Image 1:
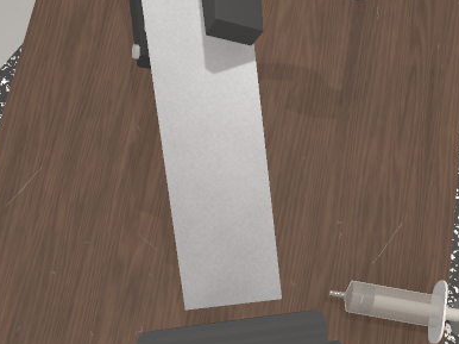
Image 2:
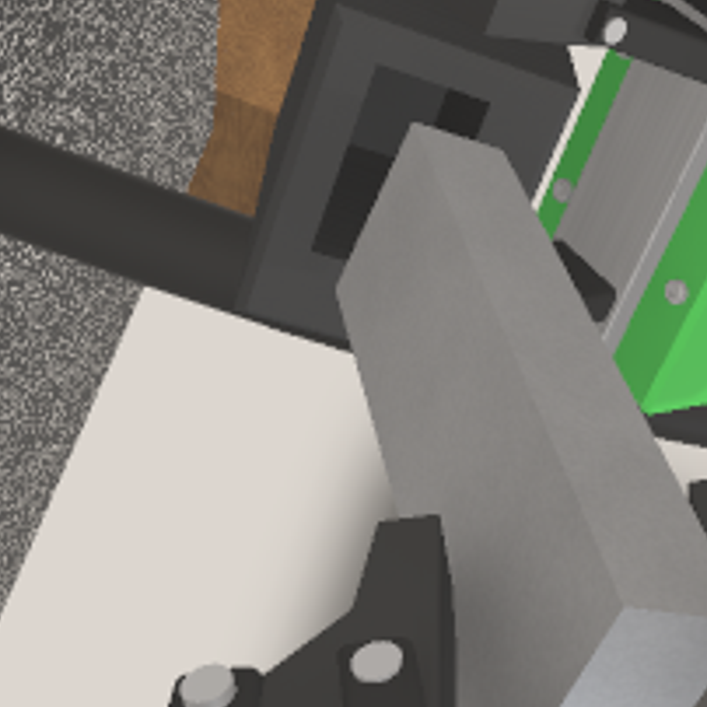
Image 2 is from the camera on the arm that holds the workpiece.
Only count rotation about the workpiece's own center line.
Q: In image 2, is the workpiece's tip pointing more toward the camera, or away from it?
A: away

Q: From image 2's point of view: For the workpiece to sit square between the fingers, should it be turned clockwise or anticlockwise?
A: anticlockwise

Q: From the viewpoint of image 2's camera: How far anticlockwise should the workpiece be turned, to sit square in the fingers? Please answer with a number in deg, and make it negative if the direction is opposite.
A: 32

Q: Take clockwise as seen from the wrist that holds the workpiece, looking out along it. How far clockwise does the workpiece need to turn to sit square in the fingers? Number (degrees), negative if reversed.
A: -32

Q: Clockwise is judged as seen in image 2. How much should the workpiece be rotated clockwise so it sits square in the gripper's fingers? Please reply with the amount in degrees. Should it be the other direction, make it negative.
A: -32
